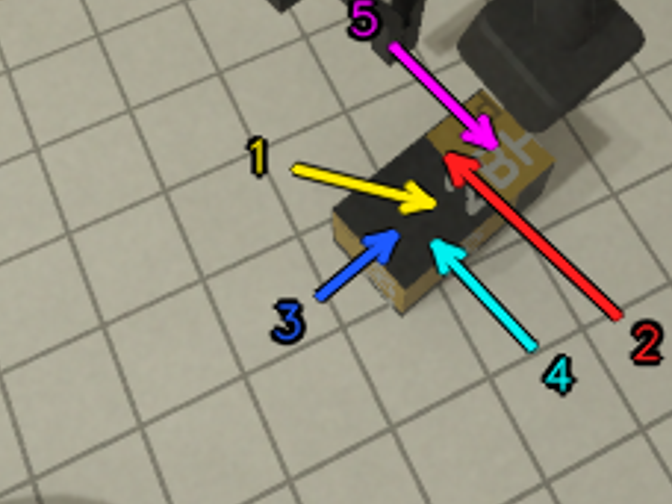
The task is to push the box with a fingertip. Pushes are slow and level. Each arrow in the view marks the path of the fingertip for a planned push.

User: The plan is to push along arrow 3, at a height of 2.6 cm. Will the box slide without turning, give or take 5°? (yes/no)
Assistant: yes
